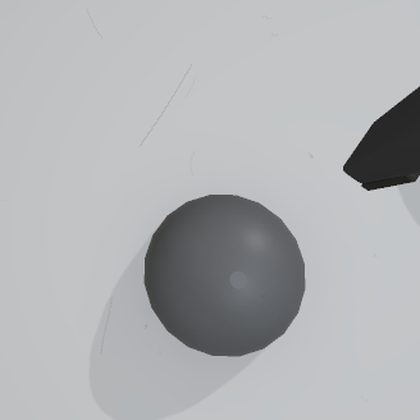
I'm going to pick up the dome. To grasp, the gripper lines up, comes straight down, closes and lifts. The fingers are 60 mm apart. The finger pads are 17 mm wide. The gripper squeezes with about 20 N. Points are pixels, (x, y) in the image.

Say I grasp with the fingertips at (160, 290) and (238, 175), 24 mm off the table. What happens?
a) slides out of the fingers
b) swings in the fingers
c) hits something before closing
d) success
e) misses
c
